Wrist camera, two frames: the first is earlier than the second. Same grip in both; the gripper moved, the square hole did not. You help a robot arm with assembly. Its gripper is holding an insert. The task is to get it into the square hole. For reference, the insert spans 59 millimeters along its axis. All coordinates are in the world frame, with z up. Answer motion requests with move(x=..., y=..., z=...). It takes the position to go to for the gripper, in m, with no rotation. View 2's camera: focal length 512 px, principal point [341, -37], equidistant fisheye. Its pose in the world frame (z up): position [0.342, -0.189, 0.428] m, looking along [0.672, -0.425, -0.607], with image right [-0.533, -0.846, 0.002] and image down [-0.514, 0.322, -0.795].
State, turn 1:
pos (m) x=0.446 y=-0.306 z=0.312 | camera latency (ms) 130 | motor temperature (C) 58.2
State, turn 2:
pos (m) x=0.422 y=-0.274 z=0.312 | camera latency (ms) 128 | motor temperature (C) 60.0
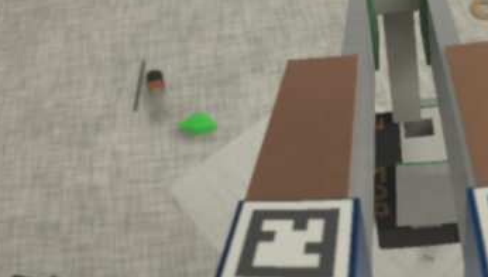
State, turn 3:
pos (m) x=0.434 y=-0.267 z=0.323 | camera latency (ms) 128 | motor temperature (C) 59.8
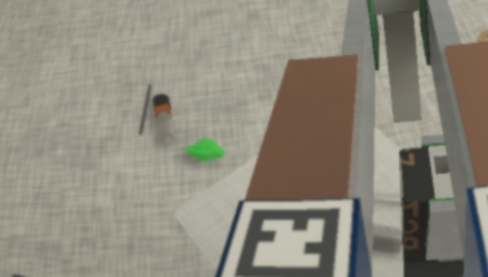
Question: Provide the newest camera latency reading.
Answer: 128 ms
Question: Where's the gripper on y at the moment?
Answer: -0.267 m
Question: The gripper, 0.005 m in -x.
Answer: move(x=0.429, y=-0.267, z=0.323)
